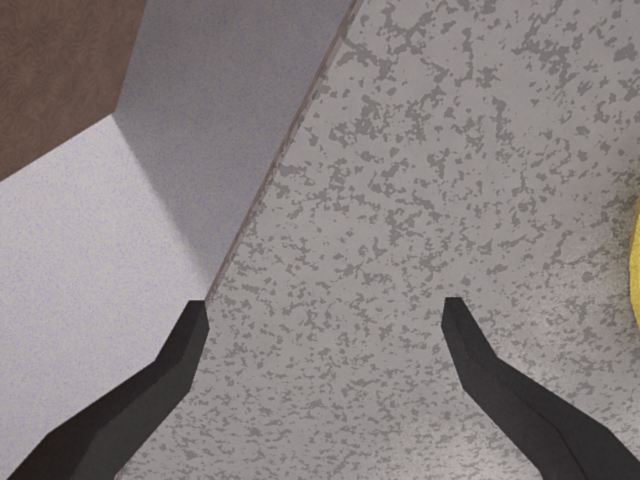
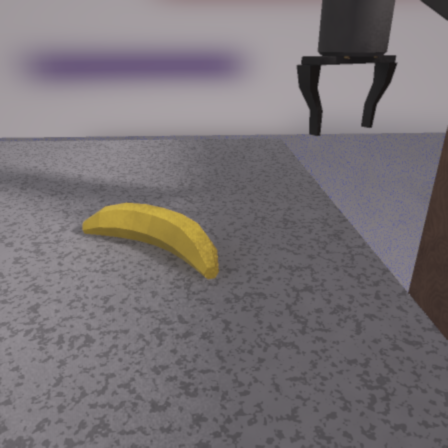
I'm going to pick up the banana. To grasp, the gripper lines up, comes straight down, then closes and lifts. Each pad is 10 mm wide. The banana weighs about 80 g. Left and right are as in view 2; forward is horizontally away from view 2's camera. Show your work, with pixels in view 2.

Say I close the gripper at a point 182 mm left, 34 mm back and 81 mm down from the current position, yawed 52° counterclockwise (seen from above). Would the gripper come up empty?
Open fingertips: [127, 245] and [149, 215]
Their height above the table: 9 mm
Way in: clear.
The fingers overlap it by 20 mm from their tips.
Width at the pads: 36 mm
Once gripped, the pads press on it about 15° from head-on.
Weight: about 80 g
Center of mass: [155, 230], 21 mm horizontally from the middle of where it's gripped
The pads can hold that.
Answer: No.
